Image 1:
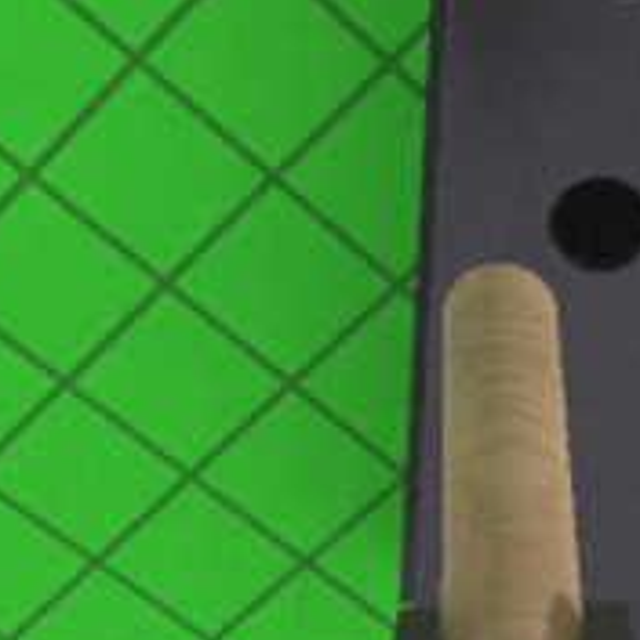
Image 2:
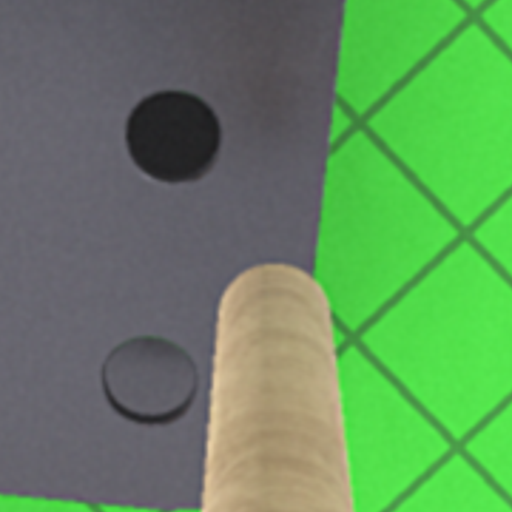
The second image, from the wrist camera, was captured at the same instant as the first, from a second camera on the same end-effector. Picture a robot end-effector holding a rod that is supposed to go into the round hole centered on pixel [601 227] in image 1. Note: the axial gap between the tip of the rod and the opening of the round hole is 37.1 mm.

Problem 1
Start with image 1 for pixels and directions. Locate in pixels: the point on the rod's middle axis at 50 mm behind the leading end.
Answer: (511,610)

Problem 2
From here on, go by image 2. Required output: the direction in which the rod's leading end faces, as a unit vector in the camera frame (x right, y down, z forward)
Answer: [0.01, -0.14, 0.99]

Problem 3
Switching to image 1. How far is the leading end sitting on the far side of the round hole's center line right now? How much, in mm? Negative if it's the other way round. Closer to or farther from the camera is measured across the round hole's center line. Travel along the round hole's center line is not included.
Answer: -8

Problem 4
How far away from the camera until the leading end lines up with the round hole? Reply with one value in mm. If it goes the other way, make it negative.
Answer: +8

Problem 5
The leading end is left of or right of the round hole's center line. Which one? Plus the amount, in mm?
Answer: Left, 11 mm

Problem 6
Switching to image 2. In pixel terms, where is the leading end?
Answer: (274,312)

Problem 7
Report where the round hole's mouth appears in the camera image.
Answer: (173,138)

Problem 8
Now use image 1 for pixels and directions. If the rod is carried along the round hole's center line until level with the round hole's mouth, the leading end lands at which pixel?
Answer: (495,165)

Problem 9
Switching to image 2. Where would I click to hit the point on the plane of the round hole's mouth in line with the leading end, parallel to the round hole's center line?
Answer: (271,198)

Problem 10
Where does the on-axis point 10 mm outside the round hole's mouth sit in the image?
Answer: (168,161)

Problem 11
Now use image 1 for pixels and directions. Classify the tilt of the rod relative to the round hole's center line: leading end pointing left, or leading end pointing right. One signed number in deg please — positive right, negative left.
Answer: 0

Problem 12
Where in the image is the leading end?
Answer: (499,307)

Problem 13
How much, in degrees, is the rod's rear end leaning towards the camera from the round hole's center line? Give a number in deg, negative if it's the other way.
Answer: -3

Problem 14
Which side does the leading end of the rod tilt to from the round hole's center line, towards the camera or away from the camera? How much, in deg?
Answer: Towards, 3°

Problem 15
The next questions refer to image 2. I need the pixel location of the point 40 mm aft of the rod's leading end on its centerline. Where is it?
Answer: (277,487)

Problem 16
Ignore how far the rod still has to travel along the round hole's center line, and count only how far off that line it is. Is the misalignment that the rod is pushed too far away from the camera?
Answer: Yes

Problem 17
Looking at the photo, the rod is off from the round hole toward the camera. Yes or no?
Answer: No
